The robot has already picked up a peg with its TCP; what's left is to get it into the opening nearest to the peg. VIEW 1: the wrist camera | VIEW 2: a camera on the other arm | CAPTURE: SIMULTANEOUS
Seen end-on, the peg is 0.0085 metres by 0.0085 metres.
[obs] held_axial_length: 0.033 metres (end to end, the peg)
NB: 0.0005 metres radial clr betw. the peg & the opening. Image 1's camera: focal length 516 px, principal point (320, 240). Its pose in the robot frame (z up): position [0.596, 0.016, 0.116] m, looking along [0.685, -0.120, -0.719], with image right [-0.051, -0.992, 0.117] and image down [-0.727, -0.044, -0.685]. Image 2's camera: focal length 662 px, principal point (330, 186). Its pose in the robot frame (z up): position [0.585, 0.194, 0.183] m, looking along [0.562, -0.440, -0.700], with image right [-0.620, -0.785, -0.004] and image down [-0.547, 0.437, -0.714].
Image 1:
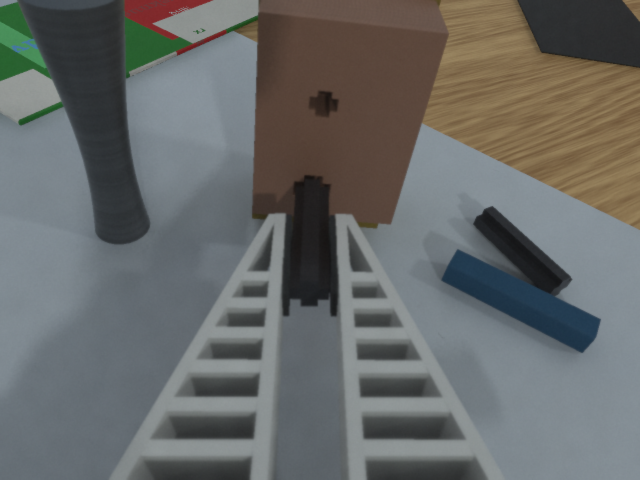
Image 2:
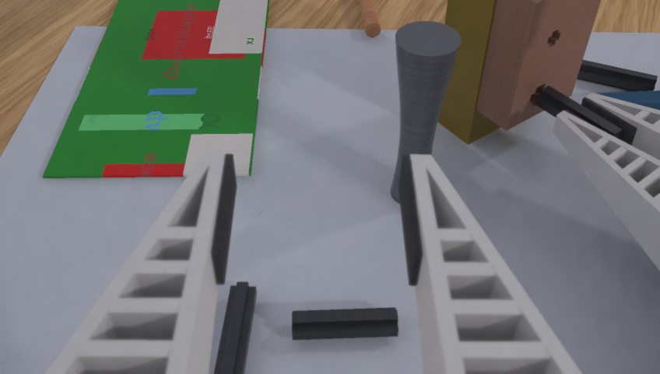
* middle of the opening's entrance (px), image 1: (311, 190)
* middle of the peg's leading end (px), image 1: (312, 192)
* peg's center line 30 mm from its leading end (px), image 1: (309, 281)
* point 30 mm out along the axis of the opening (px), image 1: (310, 279)
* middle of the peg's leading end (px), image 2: (543, 96)
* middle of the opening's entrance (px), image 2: (538, 96)
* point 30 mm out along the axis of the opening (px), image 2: (602, 136)
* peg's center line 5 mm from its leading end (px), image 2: (553, 102)
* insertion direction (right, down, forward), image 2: [-0.58, -0.57, 0.58]
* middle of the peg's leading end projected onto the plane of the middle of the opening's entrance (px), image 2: (539, 93)
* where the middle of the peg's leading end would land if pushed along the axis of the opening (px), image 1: (312, 186)
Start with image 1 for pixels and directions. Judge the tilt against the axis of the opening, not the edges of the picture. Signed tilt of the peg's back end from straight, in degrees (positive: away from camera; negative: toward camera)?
-2°
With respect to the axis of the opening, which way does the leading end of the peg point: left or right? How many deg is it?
right, 1 degree
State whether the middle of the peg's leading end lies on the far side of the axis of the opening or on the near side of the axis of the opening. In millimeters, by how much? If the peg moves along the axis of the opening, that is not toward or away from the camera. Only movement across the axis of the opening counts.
near side, 1 mm
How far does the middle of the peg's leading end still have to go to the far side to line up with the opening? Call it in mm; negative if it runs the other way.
1
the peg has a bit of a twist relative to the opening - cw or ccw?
ccw
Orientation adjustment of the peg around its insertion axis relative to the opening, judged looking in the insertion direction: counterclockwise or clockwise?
clockwise
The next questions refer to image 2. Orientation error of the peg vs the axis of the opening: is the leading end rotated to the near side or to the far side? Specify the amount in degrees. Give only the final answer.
far side, 2 degrees
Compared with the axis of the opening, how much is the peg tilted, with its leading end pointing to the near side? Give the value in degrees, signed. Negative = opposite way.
-2
